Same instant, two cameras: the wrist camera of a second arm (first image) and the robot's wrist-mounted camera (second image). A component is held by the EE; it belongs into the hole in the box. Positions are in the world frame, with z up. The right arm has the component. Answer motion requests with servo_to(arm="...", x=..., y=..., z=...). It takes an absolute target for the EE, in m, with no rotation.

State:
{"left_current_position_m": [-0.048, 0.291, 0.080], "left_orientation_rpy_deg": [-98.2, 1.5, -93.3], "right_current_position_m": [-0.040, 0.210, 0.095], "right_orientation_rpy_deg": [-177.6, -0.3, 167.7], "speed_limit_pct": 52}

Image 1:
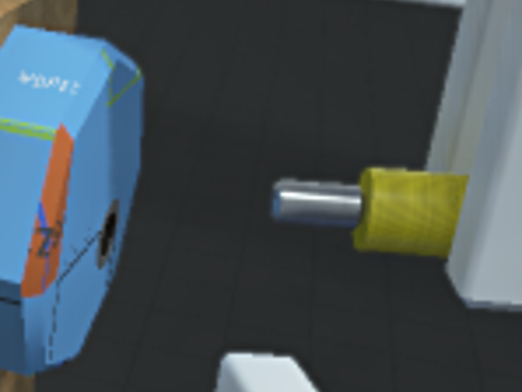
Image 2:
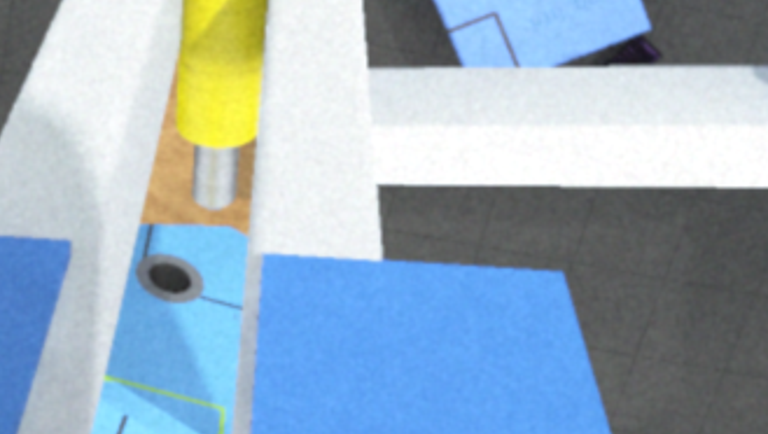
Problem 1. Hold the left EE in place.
servo_to(arm="left", x=-0.048, y=0.291, z=0.080)
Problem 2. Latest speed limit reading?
52%
